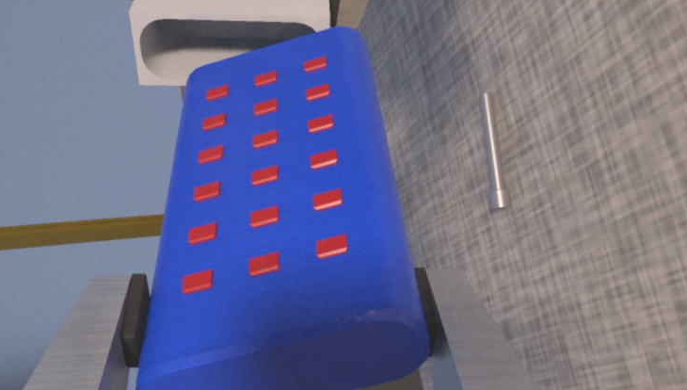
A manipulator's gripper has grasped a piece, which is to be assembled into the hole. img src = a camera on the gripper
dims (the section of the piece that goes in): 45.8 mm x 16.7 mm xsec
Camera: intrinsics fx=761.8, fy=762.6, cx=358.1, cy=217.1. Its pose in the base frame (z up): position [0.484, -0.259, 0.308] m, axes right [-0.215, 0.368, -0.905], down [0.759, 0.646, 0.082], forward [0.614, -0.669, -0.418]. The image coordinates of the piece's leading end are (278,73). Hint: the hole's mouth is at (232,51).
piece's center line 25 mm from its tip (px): (279,129)
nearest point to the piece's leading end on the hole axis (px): (229,73)
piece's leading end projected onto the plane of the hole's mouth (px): (279,52)
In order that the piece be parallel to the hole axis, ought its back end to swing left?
yes
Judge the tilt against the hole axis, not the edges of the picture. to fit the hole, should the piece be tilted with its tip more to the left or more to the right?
right
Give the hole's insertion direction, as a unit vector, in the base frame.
[0.00, -0.94, -0.33]
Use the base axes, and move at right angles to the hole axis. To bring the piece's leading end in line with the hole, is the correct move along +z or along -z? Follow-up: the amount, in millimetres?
11.2 mm +z
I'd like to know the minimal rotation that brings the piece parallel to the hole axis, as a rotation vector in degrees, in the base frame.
[2, 0, 0]
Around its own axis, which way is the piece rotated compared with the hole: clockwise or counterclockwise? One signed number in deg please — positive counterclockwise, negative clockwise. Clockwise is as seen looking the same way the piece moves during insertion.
18
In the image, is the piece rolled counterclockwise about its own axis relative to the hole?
yes
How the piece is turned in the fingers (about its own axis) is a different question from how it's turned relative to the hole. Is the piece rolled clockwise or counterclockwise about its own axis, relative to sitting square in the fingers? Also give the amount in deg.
18° counterclockwise
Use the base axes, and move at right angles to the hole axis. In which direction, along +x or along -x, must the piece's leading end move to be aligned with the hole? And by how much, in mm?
2.3 mm +x
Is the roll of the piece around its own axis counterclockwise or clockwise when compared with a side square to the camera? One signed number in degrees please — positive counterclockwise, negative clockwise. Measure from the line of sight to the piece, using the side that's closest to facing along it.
18
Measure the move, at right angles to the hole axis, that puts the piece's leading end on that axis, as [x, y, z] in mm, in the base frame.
[2.3, -3.9, 11.2]
